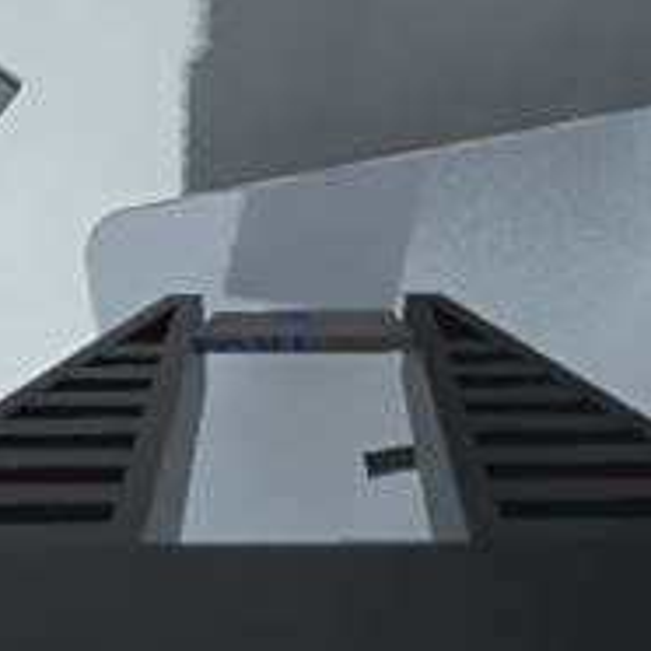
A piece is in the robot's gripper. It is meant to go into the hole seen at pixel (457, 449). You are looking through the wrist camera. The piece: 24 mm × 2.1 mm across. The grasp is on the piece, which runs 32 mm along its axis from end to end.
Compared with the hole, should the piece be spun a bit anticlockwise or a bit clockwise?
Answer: anticlockwise
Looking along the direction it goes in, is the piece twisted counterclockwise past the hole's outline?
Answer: No.
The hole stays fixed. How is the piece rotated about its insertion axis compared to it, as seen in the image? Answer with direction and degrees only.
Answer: clockwise 10 degrees
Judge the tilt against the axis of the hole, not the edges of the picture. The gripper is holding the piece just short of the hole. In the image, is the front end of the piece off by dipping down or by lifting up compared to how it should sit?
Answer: up
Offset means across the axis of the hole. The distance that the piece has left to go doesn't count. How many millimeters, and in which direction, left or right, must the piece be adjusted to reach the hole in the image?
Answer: 21 mm, right
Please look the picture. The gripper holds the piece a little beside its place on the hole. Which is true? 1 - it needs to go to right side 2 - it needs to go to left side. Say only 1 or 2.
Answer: 1
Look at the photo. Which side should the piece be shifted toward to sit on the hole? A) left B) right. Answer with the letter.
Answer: B
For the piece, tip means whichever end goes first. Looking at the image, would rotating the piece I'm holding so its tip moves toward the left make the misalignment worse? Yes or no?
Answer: Yes
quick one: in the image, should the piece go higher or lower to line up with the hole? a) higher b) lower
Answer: b
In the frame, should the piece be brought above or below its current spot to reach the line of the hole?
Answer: Below
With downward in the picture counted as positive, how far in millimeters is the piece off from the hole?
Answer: -18 mm
